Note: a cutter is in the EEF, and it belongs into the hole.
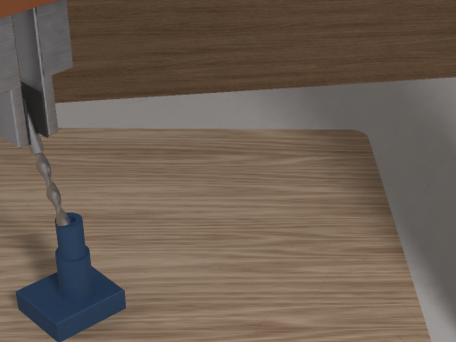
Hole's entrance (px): [68, 219]
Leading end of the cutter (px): [63, 224]
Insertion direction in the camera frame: [-0.06, 0.77, 0.63]
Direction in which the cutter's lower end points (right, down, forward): [0.13, 0.75, 0.65]
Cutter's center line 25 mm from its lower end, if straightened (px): [58, 181]
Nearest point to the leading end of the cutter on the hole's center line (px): [68, 215]
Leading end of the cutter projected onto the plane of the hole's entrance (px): [64, 228]

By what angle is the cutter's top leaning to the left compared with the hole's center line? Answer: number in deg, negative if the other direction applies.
11

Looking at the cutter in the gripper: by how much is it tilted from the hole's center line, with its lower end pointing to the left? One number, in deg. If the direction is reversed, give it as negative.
-11

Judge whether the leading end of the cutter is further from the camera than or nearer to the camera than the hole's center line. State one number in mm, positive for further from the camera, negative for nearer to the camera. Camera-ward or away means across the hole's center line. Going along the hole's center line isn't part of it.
-7.5

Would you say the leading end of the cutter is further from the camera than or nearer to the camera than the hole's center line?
Nearer
